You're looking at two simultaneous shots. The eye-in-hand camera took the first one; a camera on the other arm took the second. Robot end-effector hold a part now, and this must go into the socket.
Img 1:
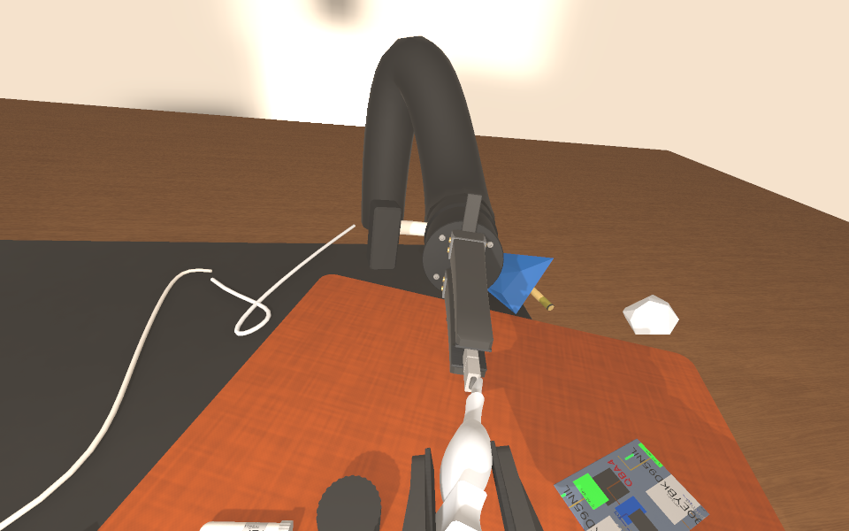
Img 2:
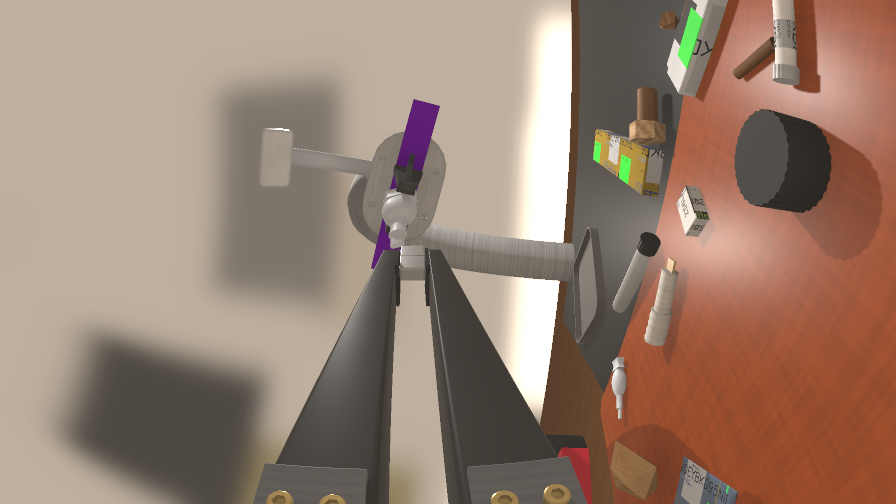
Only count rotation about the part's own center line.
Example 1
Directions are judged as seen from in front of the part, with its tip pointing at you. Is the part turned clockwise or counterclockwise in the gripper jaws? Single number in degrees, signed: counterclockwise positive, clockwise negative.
+30
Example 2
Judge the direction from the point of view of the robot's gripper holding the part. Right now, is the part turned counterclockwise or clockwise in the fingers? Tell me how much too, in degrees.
Clockwise, 30°
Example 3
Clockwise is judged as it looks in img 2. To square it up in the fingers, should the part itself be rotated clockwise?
Yes
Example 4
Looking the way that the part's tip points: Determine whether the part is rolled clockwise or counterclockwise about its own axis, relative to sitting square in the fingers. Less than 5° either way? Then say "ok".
Clockwise
